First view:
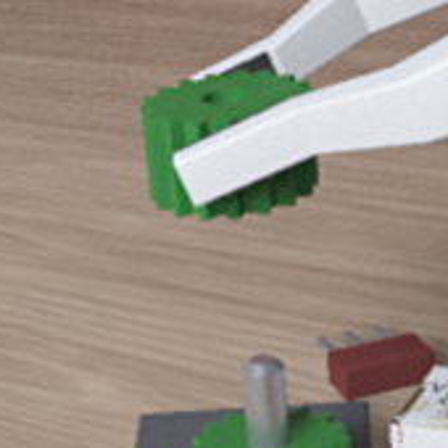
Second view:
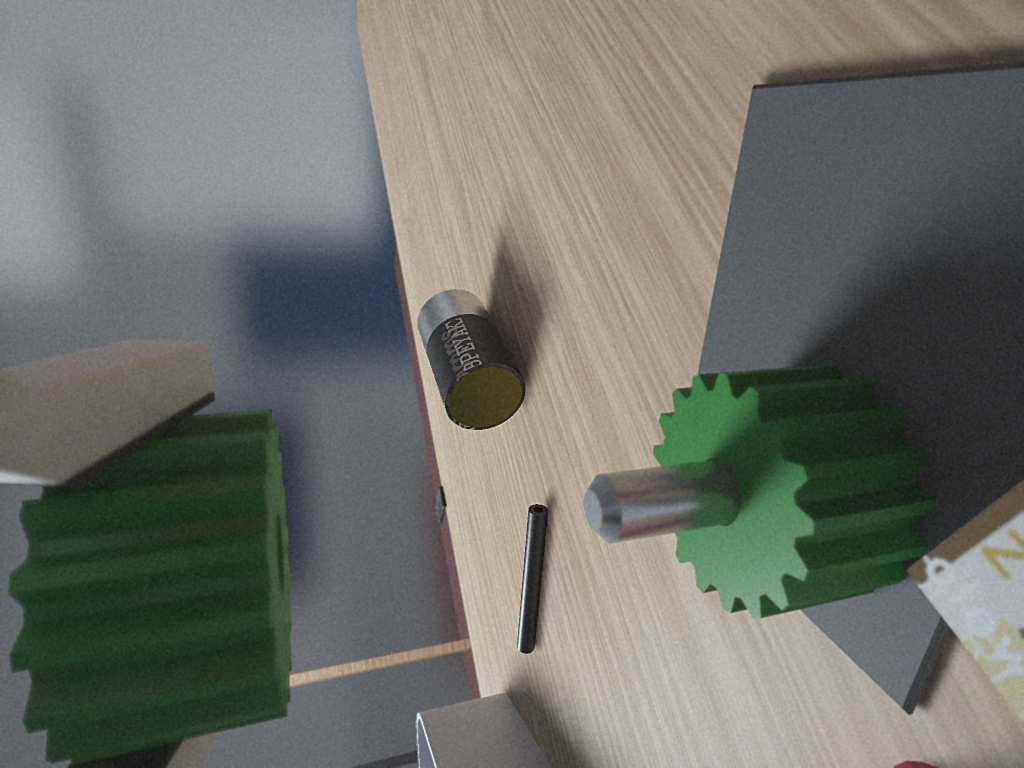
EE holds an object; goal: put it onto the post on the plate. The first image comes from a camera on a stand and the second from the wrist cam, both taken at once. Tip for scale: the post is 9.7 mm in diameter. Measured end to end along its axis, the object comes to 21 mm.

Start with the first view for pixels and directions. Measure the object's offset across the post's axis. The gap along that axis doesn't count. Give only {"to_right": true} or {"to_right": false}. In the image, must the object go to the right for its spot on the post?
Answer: {"to_right": true}
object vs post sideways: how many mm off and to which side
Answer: 2.7 mm, left
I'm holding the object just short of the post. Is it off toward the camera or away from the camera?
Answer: It's off toward the camera.
